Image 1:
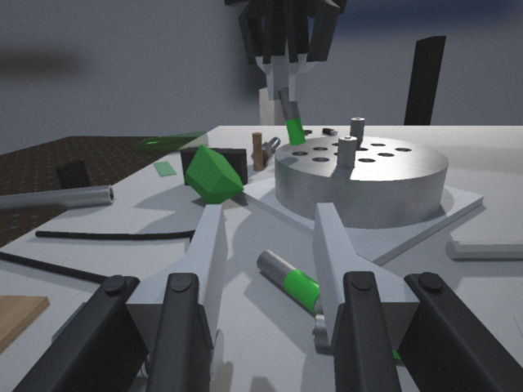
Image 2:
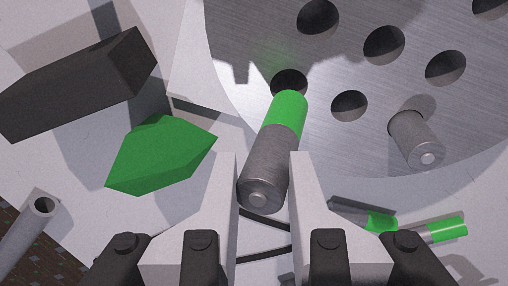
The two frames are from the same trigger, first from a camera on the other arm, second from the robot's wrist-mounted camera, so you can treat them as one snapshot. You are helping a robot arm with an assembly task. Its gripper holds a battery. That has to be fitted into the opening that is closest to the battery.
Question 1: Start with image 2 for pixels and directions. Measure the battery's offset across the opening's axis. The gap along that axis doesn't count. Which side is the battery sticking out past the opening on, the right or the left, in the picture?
left

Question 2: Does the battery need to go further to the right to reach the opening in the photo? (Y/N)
Y

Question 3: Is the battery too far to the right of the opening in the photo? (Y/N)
N

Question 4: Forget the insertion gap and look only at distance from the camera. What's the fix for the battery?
Move it toward the camera.

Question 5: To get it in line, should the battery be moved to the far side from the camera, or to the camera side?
To the camera side, 3.2 mm.

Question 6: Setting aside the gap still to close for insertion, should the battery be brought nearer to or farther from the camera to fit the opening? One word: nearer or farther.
nearer

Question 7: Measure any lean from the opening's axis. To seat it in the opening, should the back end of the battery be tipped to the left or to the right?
right

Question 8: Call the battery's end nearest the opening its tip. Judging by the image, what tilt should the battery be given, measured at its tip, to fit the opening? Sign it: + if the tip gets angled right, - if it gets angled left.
-14°

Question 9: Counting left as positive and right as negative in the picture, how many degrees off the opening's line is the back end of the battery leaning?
14°
